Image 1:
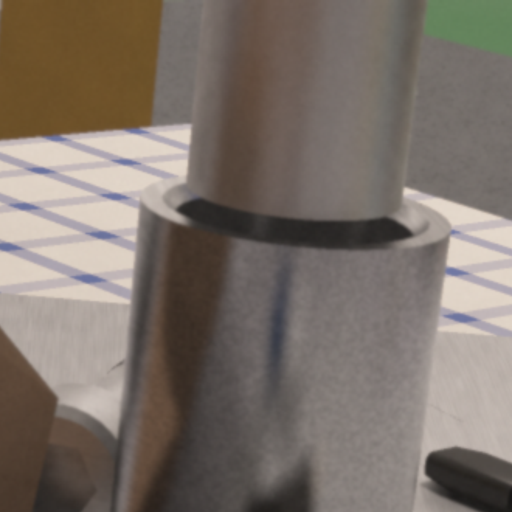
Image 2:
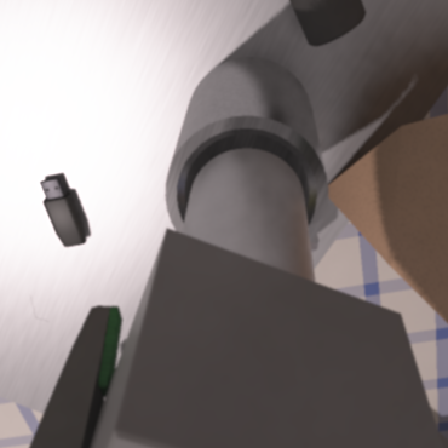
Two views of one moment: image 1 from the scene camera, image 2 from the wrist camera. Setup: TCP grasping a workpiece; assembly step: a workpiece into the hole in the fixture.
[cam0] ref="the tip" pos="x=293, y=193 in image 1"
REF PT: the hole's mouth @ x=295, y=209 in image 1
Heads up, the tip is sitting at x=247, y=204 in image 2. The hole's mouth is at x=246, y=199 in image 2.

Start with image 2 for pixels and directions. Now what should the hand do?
It's lined up and straight, so slide it straight in.
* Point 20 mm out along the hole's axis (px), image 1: x=311, y=71
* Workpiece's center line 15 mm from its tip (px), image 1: x=305, y=89
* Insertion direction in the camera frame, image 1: [-0.09, 0.93, 0.35]
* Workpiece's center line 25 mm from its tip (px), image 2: x=245, y=248
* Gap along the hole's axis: 0.0022 m
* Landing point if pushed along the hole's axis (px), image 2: x=247, y=201
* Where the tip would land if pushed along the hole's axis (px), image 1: x=292, y=208
